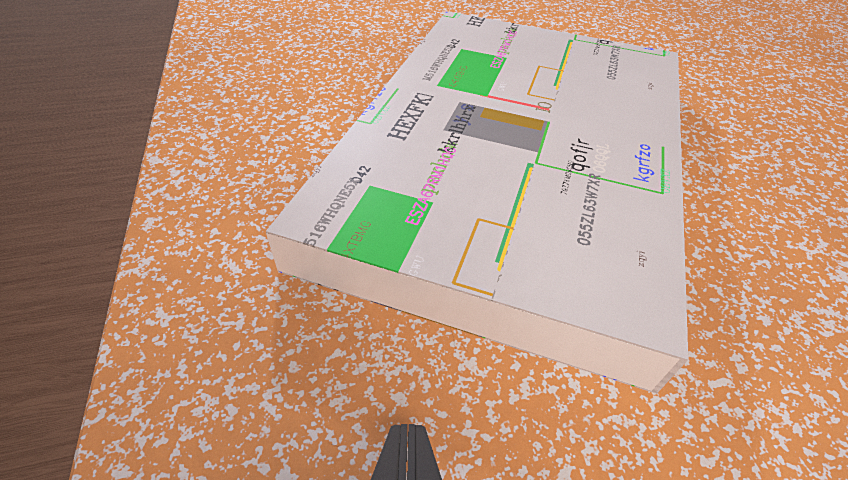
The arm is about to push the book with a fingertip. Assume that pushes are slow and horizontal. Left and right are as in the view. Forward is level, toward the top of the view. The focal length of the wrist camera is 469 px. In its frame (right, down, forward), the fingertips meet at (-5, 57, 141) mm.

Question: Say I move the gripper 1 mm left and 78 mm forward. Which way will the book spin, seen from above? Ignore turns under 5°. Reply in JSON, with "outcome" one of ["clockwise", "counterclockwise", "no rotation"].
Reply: {"outcome": "clockwise"}
